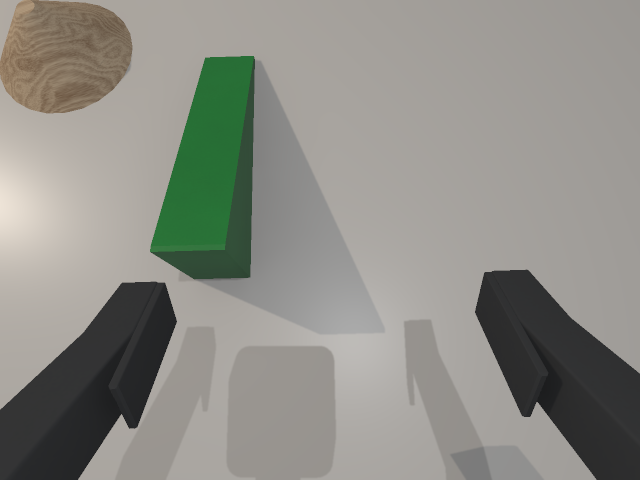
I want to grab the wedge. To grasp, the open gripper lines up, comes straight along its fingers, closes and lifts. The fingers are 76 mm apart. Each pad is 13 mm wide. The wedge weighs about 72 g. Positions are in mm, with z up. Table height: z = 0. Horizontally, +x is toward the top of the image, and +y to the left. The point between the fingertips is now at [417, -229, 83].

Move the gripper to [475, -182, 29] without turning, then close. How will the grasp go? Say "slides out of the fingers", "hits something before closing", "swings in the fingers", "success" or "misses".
success
